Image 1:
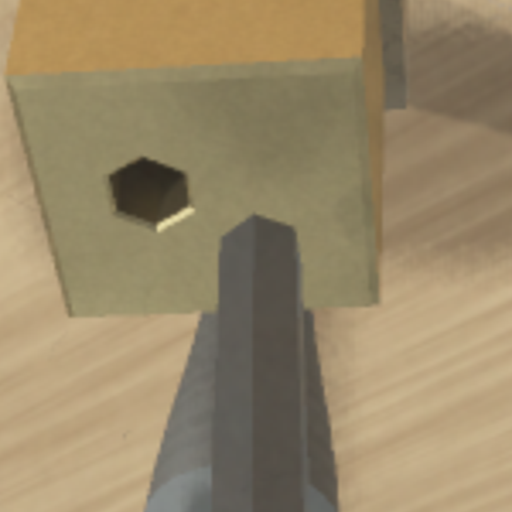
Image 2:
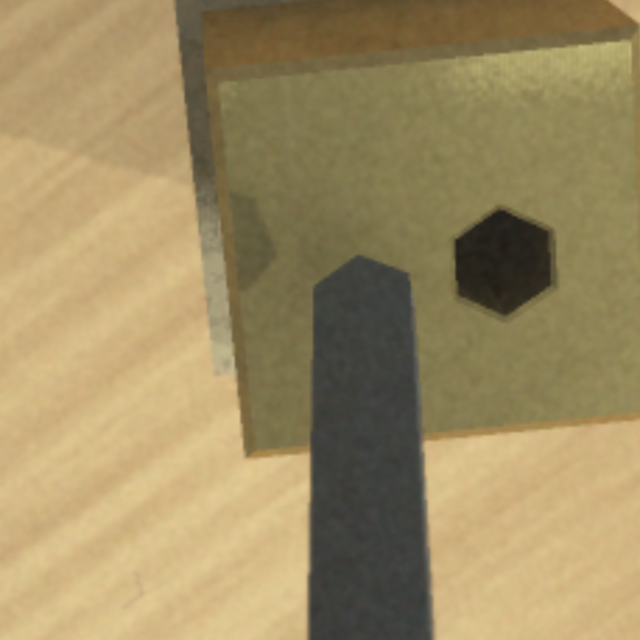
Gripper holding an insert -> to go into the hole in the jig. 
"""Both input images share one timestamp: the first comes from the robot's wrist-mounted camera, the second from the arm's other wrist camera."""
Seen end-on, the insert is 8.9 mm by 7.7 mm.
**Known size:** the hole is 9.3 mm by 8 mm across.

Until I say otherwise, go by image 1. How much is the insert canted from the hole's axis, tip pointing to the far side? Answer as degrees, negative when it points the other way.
13
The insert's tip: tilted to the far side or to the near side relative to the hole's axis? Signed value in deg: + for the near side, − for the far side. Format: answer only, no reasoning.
-13
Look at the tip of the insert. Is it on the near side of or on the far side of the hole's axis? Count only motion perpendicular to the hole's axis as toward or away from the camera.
Near side
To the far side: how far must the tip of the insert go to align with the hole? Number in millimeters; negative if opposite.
2.4
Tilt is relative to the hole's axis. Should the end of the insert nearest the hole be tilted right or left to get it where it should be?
right
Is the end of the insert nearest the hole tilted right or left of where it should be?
left
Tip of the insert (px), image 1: x=260, y=252
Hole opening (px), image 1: x=149, y=194
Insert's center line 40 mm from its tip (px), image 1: x=261, y=491
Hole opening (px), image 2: x=503, y=264
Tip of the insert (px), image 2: x=365, y=304
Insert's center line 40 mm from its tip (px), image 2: x=370, y=578
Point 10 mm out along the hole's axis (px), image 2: x=518, y=292
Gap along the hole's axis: 9.3 mm
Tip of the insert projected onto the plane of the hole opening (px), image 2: x=357, y=277
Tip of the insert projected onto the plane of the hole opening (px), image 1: x=265, y=190
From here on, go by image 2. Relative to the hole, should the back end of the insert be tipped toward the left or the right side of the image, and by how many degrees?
Toward the right side, 3 degrees
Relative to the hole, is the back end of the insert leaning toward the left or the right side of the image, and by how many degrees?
Toward the left side, 3 degrees
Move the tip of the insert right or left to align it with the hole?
Right
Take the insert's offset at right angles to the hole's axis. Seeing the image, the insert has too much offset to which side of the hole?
The left
